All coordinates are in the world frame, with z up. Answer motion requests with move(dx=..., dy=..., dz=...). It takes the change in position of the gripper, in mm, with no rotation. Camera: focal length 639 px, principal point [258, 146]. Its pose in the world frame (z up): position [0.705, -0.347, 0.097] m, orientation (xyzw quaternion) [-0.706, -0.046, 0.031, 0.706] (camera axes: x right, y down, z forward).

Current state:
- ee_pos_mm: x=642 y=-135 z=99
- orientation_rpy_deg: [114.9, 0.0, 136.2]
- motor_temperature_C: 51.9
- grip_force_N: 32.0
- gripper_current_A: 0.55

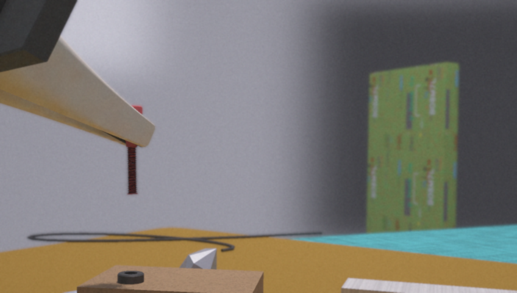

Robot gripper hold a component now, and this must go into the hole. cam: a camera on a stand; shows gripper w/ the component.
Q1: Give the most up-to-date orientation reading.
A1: [114.9, 0.0, 136.2]
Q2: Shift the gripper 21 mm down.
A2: move(dx=0, dy=0, dz=-21)
